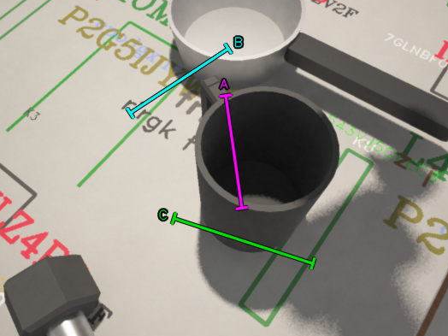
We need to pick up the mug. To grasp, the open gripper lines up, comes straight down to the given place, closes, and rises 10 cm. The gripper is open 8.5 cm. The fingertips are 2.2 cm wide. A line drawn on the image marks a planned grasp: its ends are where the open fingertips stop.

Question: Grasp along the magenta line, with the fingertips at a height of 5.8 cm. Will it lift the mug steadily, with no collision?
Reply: No.
